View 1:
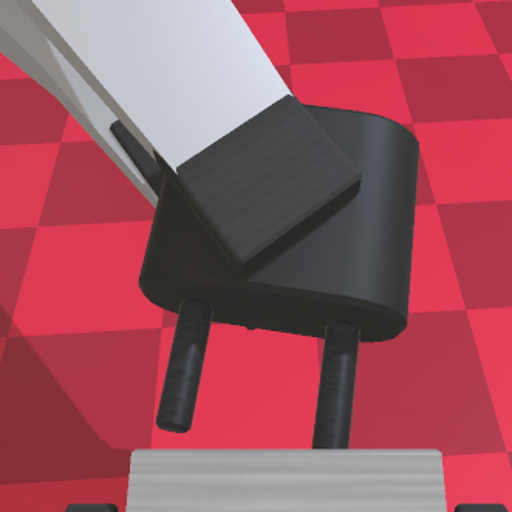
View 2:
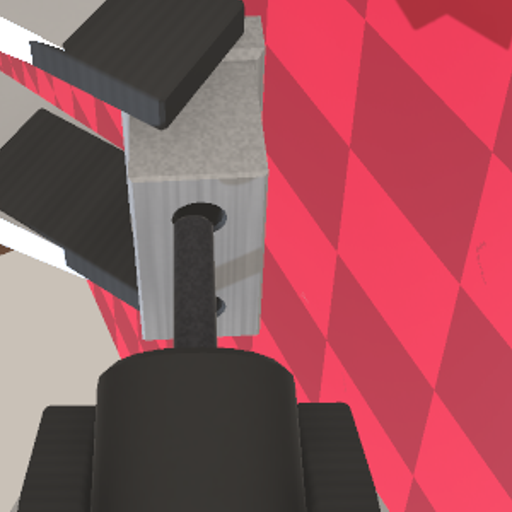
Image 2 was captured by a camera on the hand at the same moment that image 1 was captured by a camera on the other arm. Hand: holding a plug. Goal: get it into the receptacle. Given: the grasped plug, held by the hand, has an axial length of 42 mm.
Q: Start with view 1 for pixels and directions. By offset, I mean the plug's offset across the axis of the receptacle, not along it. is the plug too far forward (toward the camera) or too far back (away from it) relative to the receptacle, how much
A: too far forward, 1 mm

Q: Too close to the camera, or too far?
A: Too close.

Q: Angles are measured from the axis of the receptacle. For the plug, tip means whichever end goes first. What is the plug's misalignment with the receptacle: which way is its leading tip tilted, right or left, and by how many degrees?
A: Left, 8 degrees

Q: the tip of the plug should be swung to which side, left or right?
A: right

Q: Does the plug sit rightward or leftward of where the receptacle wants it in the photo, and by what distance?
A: Leftward, 4 mm

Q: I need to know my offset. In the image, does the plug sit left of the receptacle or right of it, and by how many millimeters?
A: Left of it, 4 mm

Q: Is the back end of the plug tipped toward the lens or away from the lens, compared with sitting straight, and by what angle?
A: Toward the lens, 2°

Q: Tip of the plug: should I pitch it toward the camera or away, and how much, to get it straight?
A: Toward, 2°

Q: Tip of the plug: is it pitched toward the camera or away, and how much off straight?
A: Away, 2°
